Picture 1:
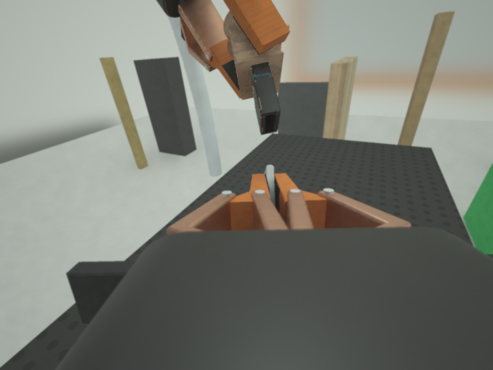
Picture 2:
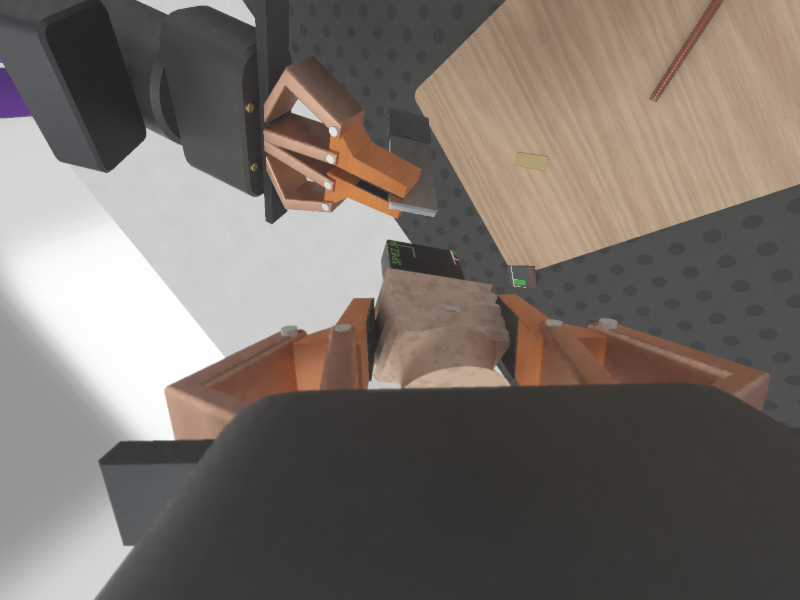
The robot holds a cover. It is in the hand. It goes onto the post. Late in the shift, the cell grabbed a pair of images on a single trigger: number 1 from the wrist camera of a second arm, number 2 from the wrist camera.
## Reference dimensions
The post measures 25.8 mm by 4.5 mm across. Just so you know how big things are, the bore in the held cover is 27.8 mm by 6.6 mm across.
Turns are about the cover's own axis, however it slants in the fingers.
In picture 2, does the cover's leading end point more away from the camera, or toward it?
away
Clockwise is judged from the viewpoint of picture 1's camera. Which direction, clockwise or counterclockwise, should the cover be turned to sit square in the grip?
clockwise
